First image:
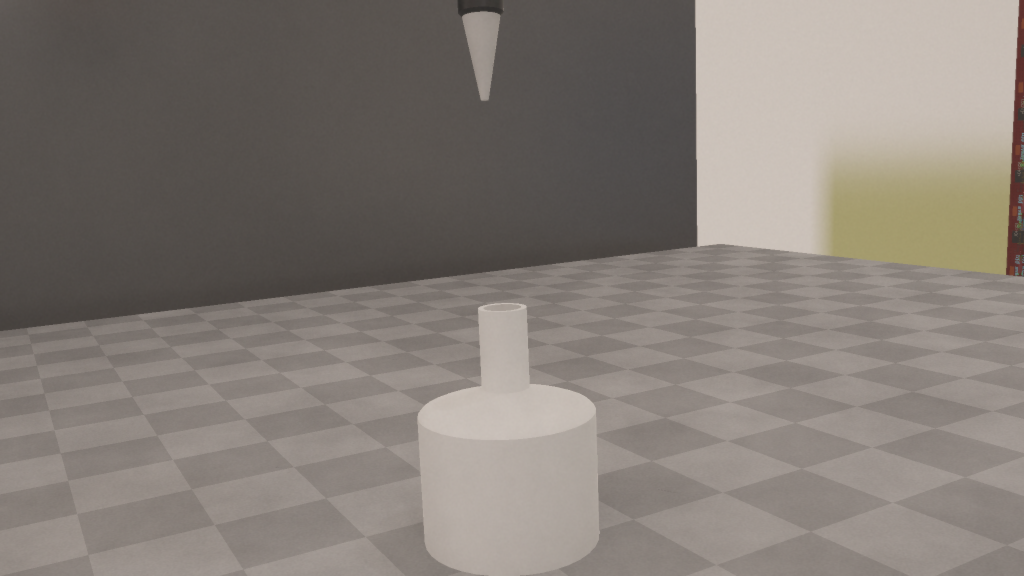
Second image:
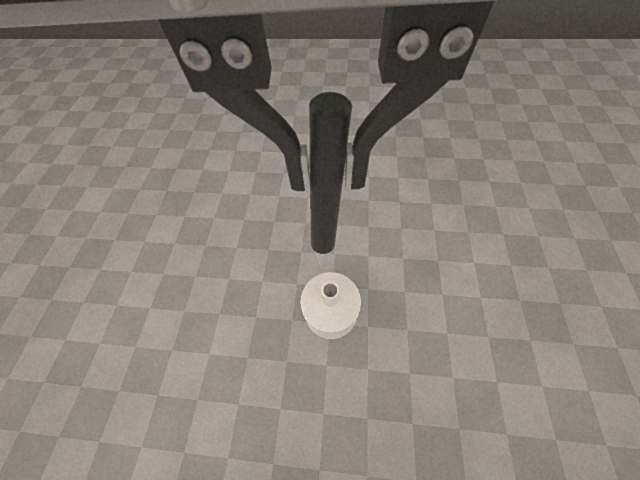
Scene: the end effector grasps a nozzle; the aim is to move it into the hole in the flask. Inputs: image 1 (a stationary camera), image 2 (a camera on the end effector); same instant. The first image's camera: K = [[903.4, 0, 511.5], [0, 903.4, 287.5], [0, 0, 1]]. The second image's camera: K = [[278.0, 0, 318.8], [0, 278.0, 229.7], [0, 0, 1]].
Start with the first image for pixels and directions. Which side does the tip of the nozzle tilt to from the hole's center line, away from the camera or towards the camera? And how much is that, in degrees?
6.4 degrees towards

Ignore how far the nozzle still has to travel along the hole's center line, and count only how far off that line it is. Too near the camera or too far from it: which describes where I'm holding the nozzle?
Too near the camera.

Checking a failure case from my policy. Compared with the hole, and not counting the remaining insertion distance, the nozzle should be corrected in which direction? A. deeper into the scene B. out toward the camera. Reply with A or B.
A

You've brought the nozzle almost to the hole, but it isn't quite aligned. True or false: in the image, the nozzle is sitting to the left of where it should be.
True

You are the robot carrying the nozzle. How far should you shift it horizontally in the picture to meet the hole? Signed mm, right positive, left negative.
+2 mm
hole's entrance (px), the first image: (502, 307)
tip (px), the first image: (484, 100)
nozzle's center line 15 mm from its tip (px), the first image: (482, 40)
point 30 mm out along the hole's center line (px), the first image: (497, 195)
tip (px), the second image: (321, 264)
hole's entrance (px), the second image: (330, 290)
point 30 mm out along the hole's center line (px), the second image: (329, 276)
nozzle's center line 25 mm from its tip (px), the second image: (323, 240)
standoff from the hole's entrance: 55 mm
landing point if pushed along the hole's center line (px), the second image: (324, 293)
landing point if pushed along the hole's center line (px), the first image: (494, 310)
